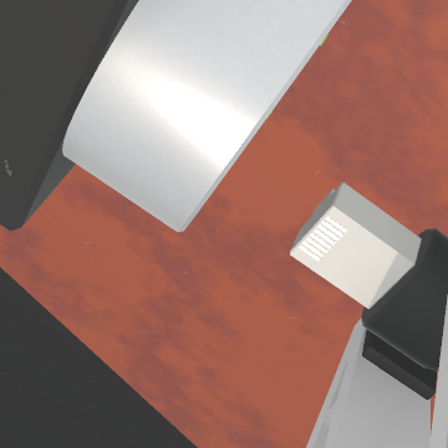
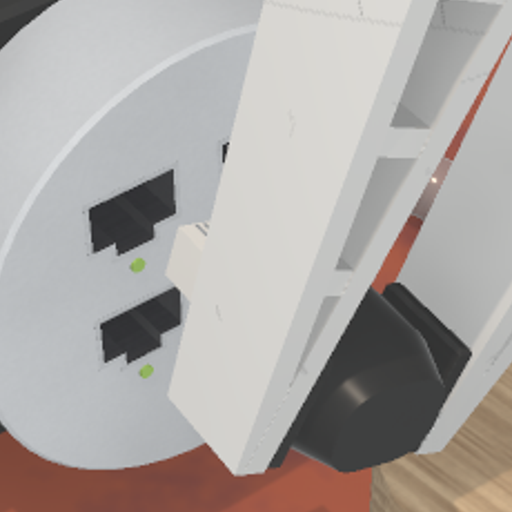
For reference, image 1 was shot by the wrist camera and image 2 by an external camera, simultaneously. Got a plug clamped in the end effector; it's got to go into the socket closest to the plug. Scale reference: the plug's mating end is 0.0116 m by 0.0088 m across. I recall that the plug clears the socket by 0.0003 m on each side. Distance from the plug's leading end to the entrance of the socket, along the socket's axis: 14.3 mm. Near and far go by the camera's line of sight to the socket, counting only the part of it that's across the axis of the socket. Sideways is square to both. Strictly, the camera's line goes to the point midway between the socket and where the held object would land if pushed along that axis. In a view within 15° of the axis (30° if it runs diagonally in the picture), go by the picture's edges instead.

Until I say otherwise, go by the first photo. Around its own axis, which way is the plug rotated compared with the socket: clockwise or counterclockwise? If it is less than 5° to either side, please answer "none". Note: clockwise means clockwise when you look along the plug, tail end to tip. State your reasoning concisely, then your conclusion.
Across its tip, its midline runs from x=294, y=241 to x=337, y=193
Matched to the socket, that would run from x=297, y=233 to x=334, y=200
So it's rolled about 17° clockwise
=> Clockwise

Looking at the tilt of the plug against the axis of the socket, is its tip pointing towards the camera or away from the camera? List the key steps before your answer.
Tip at x=315, y=217
20 mm back along its center line: x=422, y=293
If it were straight, that would be at x=423, y=293
The difference has a component of 1.7 px away from the camera
At about 1.47 px/mm, that's 1.7 / 1.47 = 1.2 mm
Its tail end leans asin(1.2 / 20) = 3° that way, so its tip points towards the camera
=> Towards

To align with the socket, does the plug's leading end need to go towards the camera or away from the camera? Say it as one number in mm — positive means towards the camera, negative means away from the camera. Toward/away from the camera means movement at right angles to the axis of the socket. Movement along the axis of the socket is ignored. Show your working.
The first photo: tip at x=315, y=217, socket at x=243, y=148
The second photo: tip at x=212, y=241, socket at x=132, y=211
Let g be the gap along the axis, d the offset away from the first photo's camera, and s the offset downward in the first photo
s ≈ 2.2 mm
In the first photo it looks 14.3 mm out along the axis: 1.0 g - 0.01 d = 14.3
In the second photo it looks -3.6 mm across the axis (down is positive): 0.99 d + 0.12 s = -3.6
Solving: g = 14.3 mm, d = -3.9 mm
=> -3.9

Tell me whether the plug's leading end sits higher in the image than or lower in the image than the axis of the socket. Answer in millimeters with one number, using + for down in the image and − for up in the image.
2.2

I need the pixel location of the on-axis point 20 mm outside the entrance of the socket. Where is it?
x=352, y=226

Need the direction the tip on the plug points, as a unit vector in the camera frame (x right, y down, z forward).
[-0.78, -0.57, -0.28]

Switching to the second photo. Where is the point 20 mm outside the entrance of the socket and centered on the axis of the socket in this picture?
x=230, y=301

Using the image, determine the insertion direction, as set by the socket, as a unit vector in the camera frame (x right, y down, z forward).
[-0.54, -0.57, 0.62]

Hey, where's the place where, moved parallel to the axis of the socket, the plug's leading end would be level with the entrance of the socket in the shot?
x=142, y=179

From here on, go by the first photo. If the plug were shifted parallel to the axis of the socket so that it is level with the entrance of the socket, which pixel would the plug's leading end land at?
x=234, y=160
